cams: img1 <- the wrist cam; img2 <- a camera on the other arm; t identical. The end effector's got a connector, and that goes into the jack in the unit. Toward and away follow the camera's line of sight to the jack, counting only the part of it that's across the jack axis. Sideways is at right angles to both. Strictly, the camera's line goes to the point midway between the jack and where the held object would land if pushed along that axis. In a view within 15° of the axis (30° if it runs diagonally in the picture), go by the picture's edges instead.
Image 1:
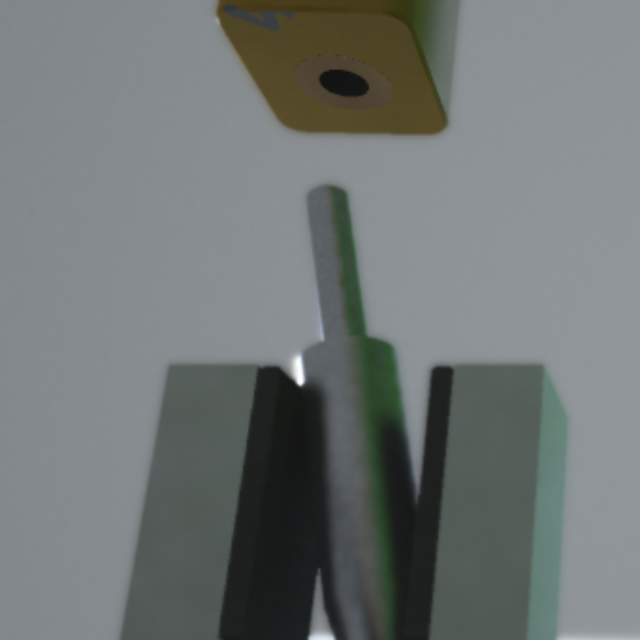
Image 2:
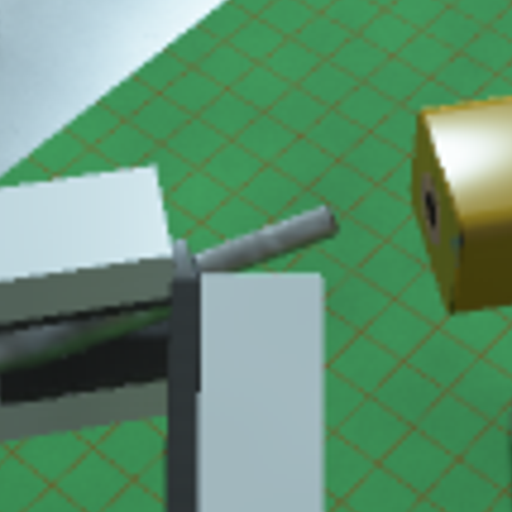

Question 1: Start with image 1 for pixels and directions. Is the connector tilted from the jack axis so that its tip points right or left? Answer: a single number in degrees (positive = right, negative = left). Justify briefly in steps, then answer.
Tip at (326, 192)
30 mm back along its center line: (363, 482)
If it were straight, that would be at (284, 499)
The difference has a component of 74.6 px right
At about 12.33 px/mm, that's 74.6 / 12.33 = 6.1 mm
Its tail end leans asin(6.1 / 30) = 12° that way, so its tip points left
Answer: -12

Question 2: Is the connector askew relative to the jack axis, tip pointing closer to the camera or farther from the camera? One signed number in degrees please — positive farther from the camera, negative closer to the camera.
+9
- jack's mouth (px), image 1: (344, 83)
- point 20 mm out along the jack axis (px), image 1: (319, 268)
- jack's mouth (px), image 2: (431, 208)
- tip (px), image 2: (335, 219)
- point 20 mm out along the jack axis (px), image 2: (270, 233)
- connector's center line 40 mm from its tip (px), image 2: (27, 334)
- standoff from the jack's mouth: 11.9 mm
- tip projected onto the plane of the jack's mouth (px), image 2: (431, 204)
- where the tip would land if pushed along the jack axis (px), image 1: (341, 85)

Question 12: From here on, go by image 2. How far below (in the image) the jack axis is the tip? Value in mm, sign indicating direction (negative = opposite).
-0.5
